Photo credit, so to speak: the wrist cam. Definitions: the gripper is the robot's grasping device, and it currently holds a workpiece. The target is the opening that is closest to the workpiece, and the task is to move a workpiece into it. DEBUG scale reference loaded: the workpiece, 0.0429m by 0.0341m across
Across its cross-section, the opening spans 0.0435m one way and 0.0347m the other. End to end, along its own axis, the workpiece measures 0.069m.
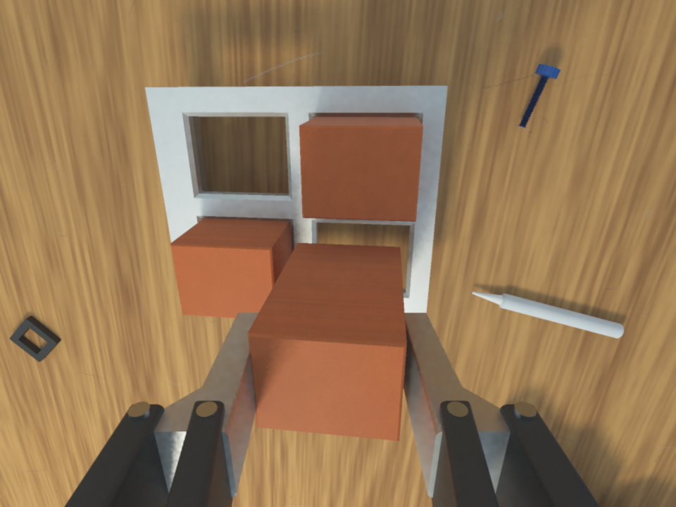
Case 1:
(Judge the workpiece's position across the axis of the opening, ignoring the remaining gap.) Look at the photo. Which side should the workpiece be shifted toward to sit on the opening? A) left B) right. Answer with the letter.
B

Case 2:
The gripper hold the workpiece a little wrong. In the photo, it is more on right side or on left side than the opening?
Left side

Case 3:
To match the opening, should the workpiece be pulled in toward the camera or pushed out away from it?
Pulled in
